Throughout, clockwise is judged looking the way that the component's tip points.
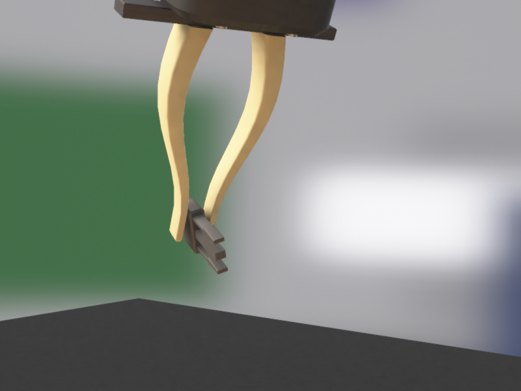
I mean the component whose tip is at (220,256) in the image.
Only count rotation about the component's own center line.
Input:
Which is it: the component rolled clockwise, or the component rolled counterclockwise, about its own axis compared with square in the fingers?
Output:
clockwise
